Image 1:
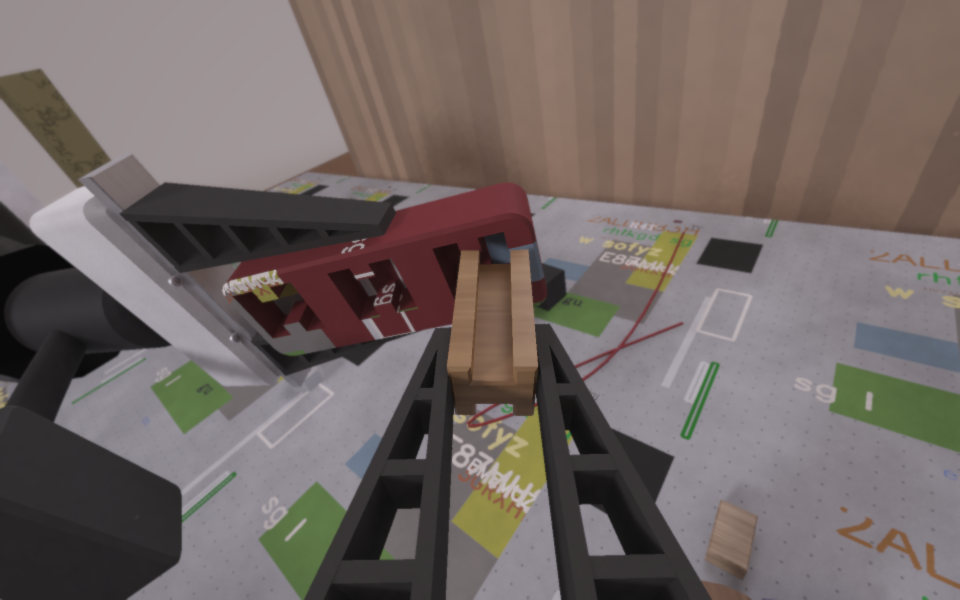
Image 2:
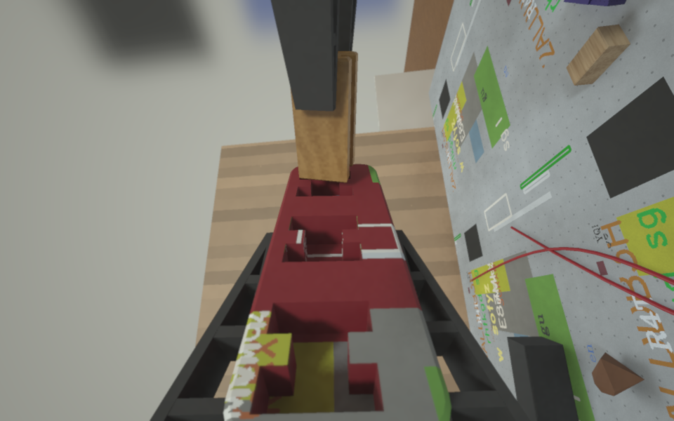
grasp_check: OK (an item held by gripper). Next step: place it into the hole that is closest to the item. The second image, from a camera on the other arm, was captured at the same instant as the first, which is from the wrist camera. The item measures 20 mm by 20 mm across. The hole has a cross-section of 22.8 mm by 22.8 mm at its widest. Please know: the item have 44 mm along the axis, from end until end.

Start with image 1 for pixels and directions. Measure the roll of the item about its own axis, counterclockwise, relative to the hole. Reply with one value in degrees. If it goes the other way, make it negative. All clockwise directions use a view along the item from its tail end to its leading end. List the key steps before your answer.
Across its leading end, its midline runs from (466, 274) to (524, 273)
Matched to the hole, that would run from (467, 279) to (524, 268)
So it's rolled about 13° clockwise
Answer: -13
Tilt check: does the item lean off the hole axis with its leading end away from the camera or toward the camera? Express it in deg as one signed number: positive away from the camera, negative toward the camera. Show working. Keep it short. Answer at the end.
If it were straight, the item would be seen about 39° from end-on
It's seen about 40° from end-on
Its tail end leans 40 - 39 = 1° away from the camera, so its leading end points toward the camera
Answer: -1
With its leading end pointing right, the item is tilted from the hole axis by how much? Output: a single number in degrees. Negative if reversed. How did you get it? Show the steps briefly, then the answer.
Leading end at (495, 274)
30 mm back along its center line: (494, 347)
If it were straight, that would be at (499, 346)
The difference has a component of 5.2 px left
At about 3.82 px/mm, that's 5.2 / 3.82 = 1.4 mm
Its tail end leans asin(1.4 / 30) = 3° that way, so its leading end points right
Answer: 3
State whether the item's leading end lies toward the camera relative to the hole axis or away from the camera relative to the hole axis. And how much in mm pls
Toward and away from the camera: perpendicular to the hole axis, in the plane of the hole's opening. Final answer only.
0.0 mm
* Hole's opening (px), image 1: (477, 268)
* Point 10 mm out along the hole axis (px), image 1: (477, 288)
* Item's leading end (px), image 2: (328, 170)
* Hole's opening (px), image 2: (325, 182)
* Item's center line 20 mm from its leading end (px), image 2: (327, 124)
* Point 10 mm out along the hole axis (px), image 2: (324, 160)
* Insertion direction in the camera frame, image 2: [0.01, 0.84, 0.55]
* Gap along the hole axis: 3.2 mm
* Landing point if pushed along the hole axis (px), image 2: (328, 176)
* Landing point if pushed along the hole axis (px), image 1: (495, 268)
